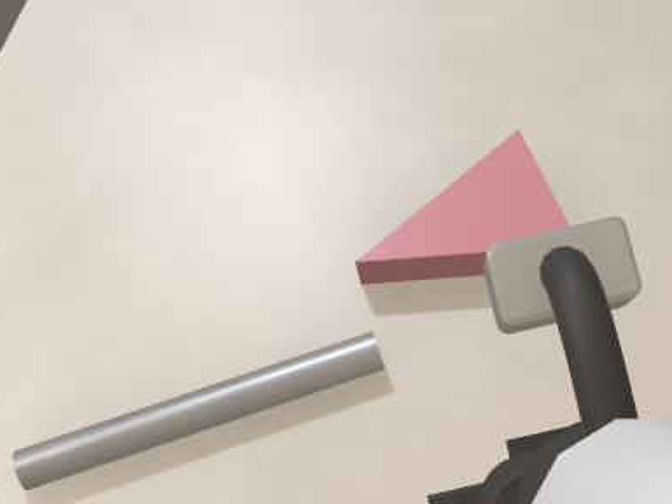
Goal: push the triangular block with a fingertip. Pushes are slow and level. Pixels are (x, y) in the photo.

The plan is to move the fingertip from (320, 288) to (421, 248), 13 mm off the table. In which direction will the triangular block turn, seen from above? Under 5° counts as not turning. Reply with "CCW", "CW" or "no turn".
no turn
